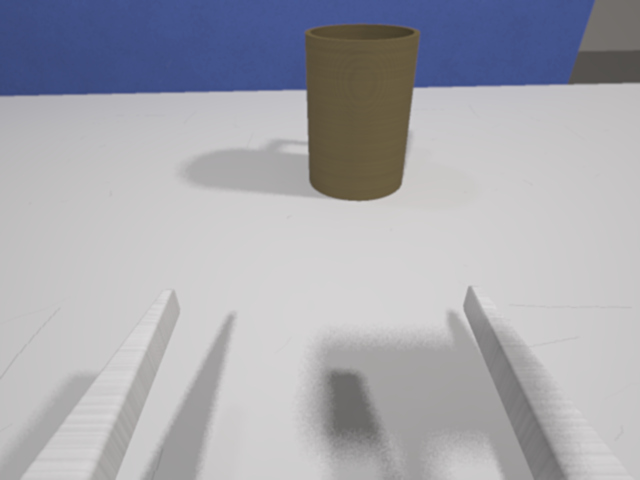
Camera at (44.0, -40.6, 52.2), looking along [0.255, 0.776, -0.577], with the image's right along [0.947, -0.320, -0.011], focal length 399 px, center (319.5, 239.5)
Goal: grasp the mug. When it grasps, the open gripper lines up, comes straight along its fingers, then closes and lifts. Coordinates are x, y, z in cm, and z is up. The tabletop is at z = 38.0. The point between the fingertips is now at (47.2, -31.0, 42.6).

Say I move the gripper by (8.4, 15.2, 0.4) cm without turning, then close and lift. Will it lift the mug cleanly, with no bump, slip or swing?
Yes

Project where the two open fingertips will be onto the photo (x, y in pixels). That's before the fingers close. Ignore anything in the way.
(292, 121) and (437, 119)

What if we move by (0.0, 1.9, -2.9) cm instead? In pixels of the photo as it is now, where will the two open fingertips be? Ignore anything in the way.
(190, 319) and (425, 316)

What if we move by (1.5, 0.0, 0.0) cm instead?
(222, 289) and (502, 286)

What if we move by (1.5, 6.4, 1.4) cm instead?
(197, 178) and (415, 175)

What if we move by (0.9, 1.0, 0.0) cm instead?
(201, 276) and (470, 272)

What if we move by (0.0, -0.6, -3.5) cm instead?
(198, 376) and (456, 373)

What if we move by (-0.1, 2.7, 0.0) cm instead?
(173, 255) and (422, 252)

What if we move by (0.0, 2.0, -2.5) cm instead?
(188, 312) and (425, 309)
